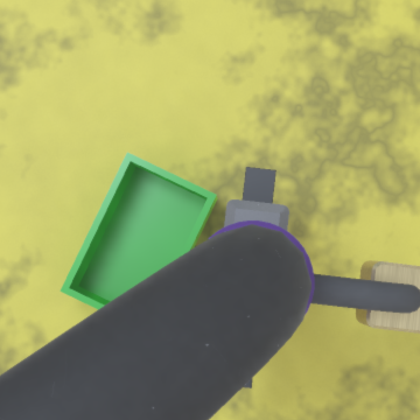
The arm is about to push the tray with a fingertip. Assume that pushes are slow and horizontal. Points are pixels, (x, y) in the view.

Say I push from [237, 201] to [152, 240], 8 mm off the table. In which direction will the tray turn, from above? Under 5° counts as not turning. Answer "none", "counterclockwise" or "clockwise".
counterclockwise
